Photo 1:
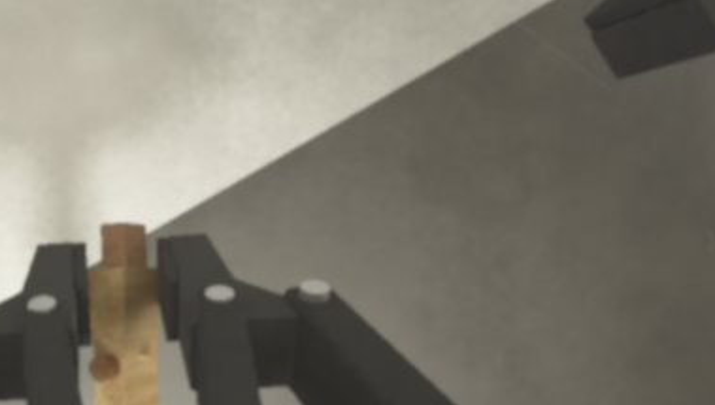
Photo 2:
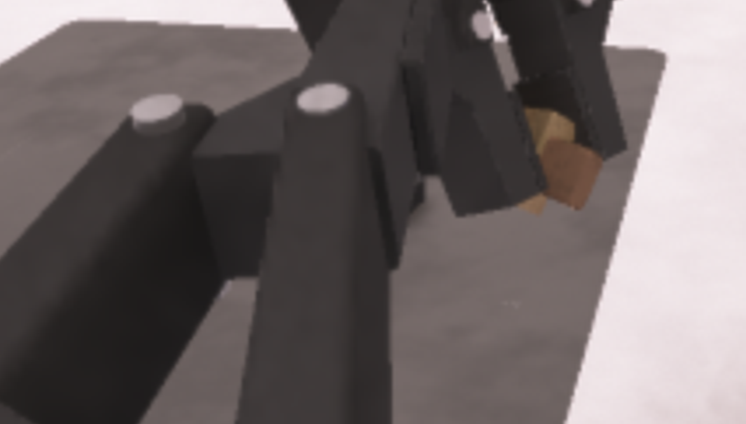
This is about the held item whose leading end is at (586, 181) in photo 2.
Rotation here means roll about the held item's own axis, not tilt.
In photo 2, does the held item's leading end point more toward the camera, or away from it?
Toward
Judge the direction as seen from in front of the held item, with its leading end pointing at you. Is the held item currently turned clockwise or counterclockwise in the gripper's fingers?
Clockwise
